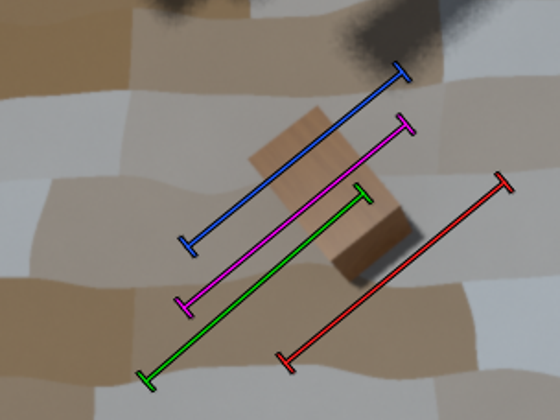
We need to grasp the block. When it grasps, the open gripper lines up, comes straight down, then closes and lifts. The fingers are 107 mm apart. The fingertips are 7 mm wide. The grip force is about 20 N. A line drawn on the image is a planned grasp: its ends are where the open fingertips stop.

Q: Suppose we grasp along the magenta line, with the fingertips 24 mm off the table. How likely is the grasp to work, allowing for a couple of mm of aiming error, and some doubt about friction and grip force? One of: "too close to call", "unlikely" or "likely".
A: likely
